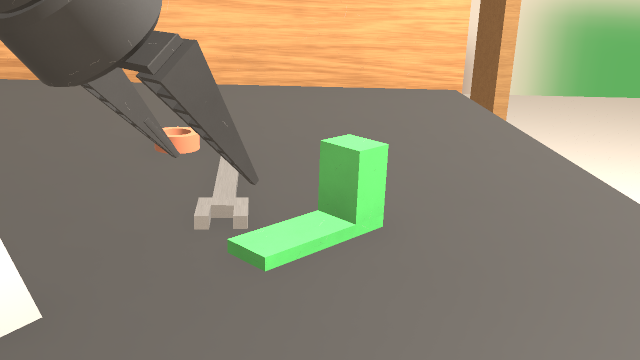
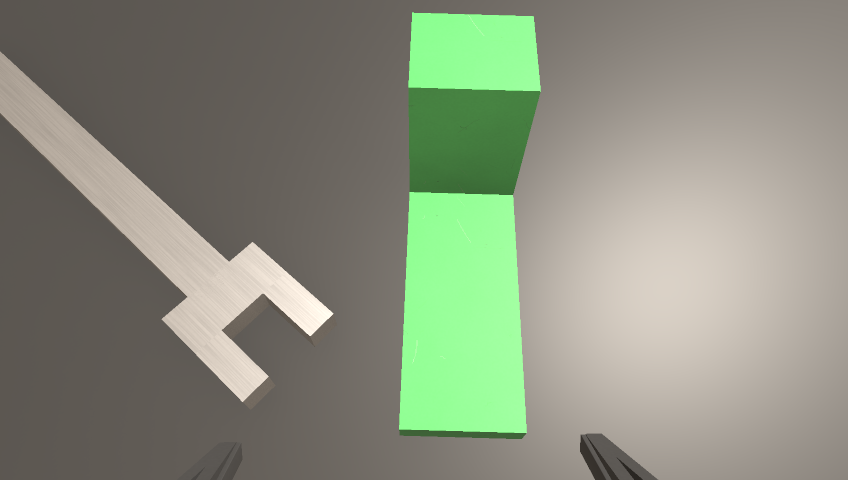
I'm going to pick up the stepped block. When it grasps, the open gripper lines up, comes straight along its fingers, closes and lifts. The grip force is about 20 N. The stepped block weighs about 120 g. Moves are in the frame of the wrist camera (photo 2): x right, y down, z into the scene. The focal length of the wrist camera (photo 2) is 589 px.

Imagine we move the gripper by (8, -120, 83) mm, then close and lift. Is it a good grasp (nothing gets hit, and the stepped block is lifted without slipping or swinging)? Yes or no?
Yes
